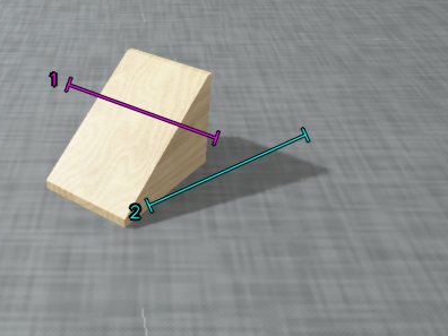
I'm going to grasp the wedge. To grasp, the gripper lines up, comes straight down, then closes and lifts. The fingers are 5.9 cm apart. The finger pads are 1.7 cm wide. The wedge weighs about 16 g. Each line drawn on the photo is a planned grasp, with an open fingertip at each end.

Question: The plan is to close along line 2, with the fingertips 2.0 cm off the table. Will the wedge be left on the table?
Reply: Yes
